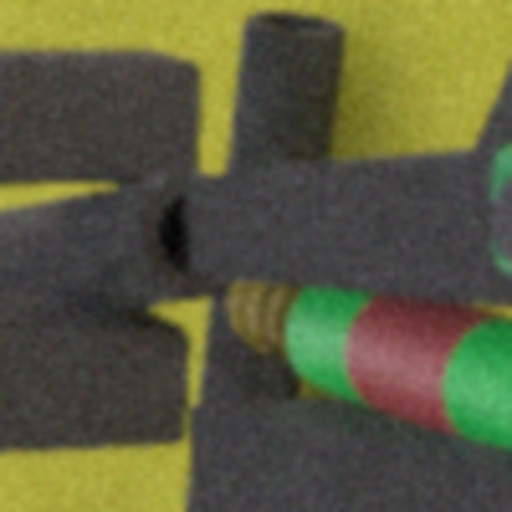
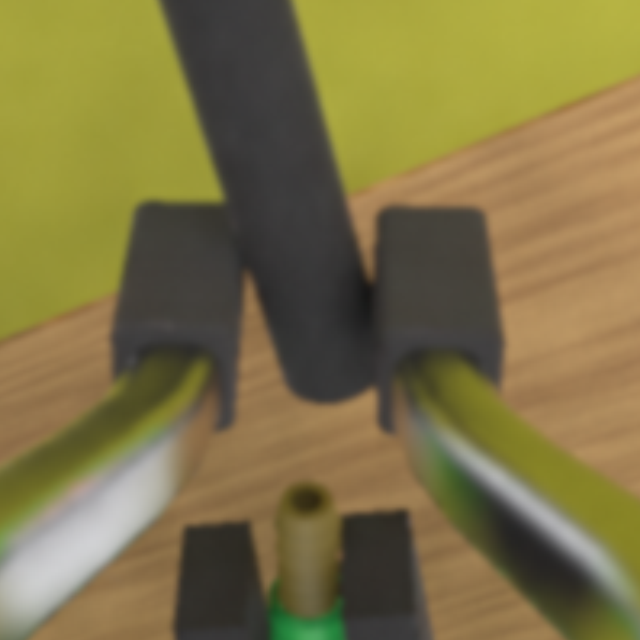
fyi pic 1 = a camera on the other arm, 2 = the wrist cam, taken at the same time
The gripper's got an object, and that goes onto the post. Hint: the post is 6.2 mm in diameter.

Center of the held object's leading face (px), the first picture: (197, 235)
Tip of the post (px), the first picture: (259, 303)
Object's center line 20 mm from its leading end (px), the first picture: (81, 254)
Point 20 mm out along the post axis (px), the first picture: (146, 266)
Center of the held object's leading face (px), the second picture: (336, 365)
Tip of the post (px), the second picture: (306, 500)
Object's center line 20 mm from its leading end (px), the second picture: (284, 192)
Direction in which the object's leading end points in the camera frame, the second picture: [0.22, 0.81, 0.54]
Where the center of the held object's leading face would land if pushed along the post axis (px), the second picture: (339, 486)
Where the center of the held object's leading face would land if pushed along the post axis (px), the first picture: (283, 260)
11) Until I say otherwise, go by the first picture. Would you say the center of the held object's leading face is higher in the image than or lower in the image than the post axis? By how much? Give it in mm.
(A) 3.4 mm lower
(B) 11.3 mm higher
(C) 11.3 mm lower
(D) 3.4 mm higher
D
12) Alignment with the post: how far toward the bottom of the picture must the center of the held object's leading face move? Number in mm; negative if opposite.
3.4
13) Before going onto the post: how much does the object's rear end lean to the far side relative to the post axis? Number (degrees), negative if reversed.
0
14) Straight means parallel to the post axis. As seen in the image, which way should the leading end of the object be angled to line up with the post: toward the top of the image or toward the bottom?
bottom
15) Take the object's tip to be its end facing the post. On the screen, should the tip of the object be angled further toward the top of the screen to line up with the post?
No
